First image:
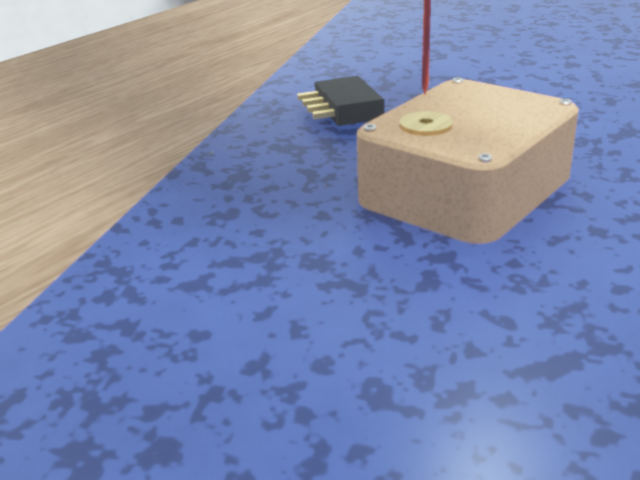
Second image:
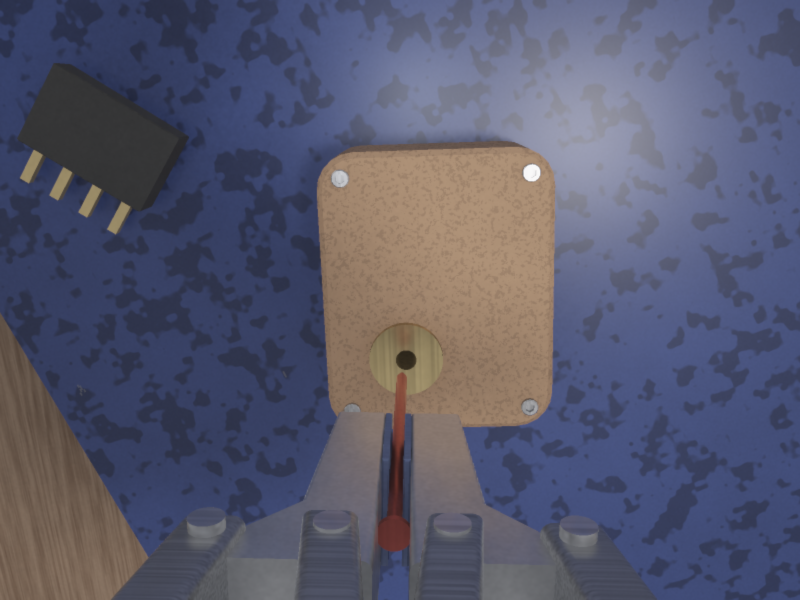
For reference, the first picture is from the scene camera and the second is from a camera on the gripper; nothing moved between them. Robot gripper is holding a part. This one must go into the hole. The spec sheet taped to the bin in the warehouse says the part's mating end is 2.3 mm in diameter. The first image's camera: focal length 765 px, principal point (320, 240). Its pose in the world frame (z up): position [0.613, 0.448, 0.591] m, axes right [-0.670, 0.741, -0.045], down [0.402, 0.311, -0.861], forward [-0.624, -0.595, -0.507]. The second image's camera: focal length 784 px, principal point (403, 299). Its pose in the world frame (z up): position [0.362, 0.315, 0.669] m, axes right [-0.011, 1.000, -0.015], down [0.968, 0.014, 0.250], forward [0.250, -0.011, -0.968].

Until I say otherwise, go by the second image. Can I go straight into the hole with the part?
Yes. It's lined up and straight, so slide it straight in.
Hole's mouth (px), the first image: (426, 121)
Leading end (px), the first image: (424, 94)
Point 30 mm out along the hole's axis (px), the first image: (428, 28)
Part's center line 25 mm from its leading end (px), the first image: (427, 15)
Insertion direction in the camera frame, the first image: [0.04, 0.86, 0.51]
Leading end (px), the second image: (402, 372)
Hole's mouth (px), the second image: (406, 360)
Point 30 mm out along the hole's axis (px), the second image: (404, 410)
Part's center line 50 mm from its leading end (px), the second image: (396, 479)
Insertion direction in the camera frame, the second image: [0.01, -0.25, 0.97]
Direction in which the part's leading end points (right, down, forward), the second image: [0.02, -0.25, 0.97]
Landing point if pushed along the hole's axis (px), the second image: (402, 359)
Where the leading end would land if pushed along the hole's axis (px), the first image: (424, 120)
